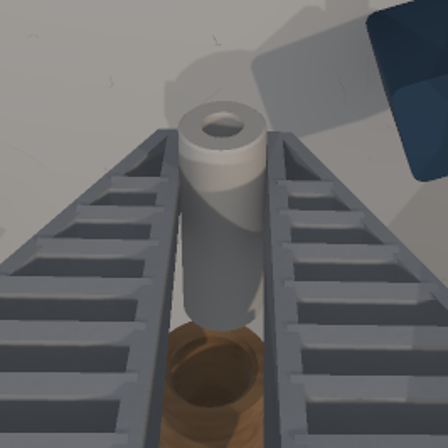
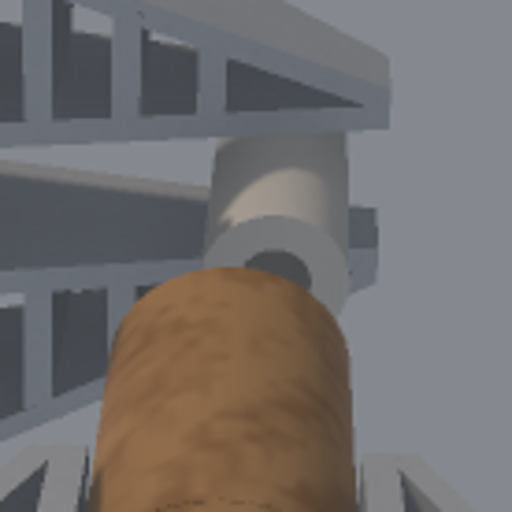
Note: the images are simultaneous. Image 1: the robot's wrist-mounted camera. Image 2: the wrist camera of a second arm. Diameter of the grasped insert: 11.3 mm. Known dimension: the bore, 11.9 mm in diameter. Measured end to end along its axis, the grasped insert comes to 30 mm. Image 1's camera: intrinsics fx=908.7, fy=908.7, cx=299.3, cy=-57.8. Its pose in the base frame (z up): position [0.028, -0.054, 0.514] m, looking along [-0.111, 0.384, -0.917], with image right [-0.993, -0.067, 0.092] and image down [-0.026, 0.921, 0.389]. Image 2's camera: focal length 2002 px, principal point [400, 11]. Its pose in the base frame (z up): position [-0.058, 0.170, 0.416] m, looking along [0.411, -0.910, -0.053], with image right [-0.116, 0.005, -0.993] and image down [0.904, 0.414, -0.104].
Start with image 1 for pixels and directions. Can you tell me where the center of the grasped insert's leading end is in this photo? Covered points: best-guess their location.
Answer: [223, 299]

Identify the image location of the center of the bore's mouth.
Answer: [211, 366]

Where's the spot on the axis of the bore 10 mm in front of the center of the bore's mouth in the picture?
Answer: [213, 315]

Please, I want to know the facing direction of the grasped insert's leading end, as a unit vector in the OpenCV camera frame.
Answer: [-0.03, 0.91, 0.41]

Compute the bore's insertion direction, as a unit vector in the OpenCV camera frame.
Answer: [-0.07, 0.90, 0.43]

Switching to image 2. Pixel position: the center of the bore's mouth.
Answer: [229, 370]

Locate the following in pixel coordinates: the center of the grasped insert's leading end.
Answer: [274, 281]

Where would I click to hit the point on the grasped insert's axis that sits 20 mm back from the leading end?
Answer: [281, 162]

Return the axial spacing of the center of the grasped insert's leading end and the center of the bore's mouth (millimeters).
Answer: 10 mm

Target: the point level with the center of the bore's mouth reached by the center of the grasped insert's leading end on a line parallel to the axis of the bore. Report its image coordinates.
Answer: [274, 356]

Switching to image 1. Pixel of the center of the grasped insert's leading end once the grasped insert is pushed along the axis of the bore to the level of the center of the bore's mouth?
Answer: [221, 348]

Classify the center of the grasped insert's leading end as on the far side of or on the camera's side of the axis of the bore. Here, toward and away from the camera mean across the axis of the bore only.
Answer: far side

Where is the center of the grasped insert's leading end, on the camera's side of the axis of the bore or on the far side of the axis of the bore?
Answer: far side

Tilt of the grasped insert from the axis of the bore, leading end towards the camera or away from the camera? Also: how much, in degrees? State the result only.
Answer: towards, 1 degree

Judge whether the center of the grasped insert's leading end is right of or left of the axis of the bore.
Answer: right

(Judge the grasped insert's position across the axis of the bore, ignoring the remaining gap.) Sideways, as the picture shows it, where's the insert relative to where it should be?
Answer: Too far right
